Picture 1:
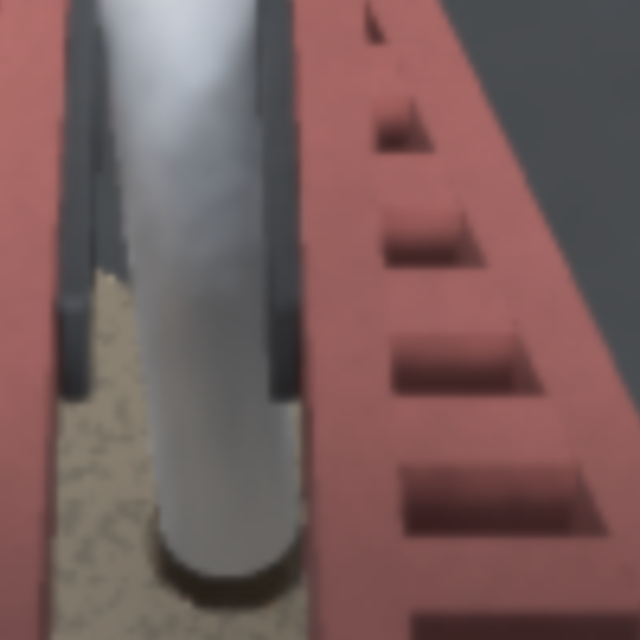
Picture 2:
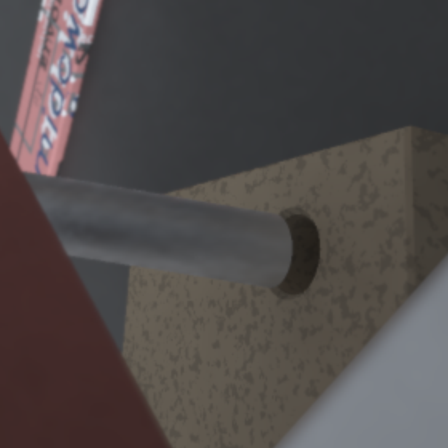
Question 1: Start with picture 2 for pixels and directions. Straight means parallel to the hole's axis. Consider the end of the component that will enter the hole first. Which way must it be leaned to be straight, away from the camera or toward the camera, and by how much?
Away from the camera, 3°

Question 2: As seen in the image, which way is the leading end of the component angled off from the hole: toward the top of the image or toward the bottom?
top

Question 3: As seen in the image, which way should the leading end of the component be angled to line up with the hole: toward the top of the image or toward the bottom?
bottom
